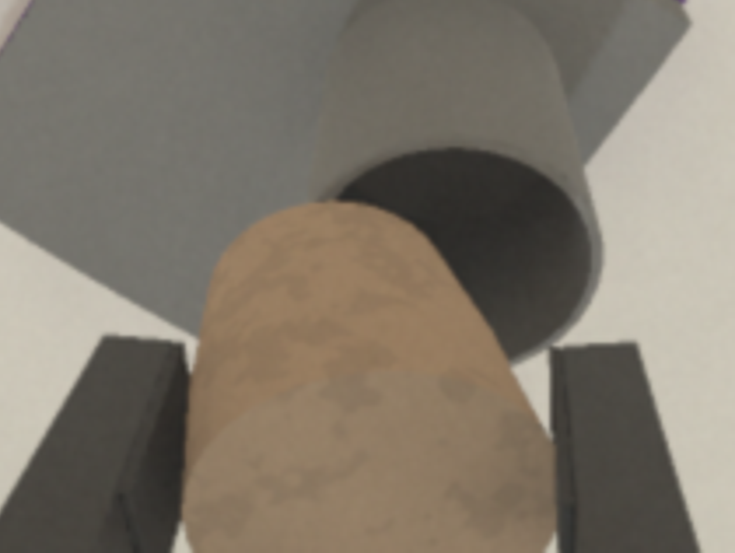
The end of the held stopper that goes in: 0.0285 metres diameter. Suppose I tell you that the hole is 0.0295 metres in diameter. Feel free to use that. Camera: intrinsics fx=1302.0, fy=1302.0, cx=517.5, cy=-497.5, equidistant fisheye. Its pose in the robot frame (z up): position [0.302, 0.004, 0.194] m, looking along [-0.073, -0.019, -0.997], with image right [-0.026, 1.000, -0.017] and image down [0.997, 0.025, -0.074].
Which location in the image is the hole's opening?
[452, 265]

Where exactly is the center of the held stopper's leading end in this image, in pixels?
[329, 303]

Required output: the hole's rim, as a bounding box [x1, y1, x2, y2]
[312, 148, 591, 370]

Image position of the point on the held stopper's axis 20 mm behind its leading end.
[354, 417]

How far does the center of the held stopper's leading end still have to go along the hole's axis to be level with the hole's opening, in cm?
0.68 cm

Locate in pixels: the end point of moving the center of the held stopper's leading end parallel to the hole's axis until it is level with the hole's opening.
[333, 268]

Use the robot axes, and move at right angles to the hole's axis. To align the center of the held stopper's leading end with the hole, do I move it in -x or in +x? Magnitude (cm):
-x, 0.07 cm

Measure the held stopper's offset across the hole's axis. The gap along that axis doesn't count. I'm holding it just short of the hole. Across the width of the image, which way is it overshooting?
To the left.

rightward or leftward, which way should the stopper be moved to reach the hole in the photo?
rightward

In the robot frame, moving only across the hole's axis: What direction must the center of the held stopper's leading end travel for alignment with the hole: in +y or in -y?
+y

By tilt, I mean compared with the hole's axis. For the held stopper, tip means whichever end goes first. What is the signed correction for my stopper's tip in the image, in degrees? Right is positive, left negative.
9°

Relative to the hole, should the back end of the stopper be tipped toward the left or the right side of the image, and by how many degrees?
Toward the left side, 9 degrees

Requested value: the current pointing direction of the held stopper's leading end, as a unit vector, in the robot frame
[-0.02, -0.25, -0.97]

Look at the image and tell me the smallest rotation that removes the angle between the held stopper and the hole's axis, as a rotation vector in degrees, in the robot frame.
[9, 2, -1]

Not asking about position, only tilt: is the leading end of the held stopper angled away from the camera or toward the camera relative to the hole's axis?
away

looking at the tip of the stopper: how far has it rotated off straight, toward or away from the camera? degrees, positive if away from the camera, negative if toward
+2°

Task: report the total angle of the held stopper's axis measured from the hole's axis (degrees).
9°
